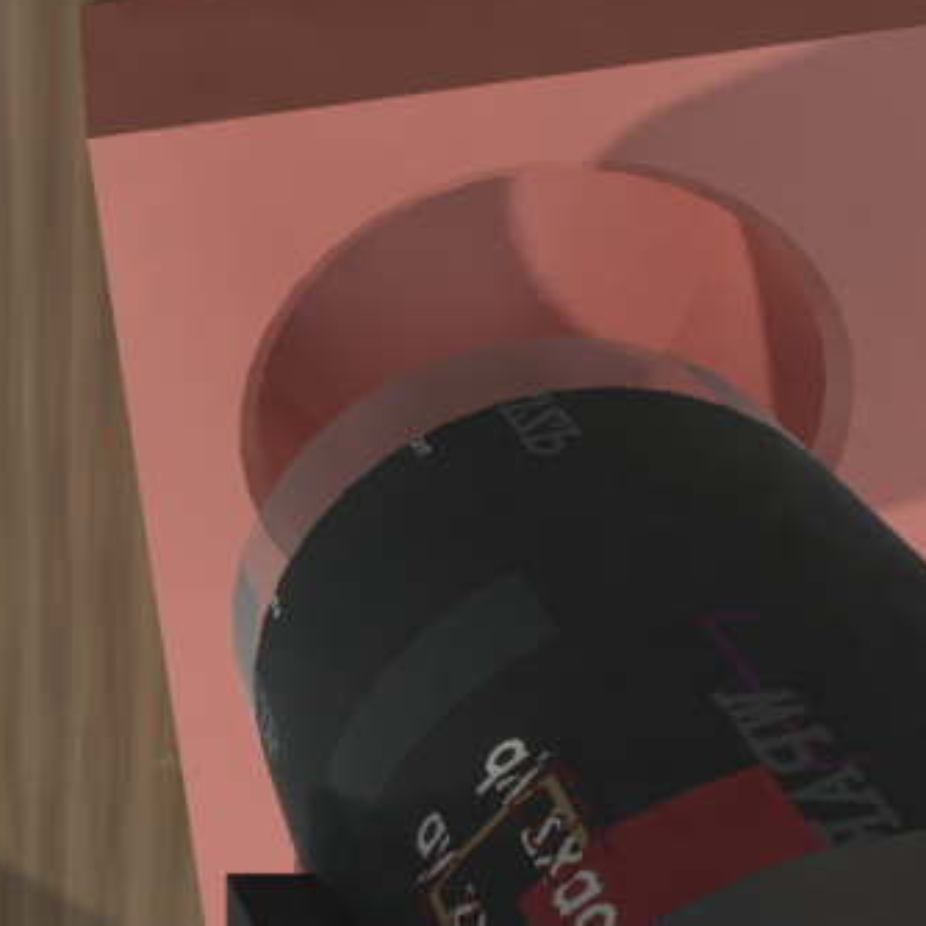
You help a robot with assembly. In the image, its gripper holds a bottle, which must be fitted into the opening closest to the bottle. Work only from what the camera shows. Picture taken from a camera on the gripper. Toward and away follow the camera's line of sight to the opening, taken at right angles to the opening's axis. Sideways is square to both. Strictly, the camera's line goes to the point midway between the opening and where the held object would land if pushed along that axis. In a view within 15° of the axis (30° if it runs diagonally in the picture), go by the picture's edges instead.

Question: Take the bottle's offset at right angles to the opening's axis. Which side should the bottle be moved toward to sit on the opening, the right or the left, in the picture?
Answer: right
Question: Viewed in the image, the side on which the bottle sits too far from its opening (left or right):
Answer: Left
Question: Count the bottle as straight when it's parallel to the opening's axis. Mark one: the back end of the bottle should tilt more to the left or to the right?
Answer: left
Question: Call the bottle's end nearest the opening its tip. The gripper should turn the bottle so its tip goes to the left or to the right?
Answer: So the tip goes to the right.
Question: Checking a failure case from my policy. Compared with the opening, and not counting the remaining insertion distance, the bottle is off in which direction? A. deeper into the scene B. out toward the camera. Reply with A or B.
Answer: B
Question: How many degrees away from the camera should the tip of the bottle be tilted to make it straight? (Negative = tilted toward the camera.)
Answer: -4°
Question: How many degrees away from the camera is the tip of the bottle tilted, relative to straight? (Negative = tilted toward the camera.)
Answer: 4°
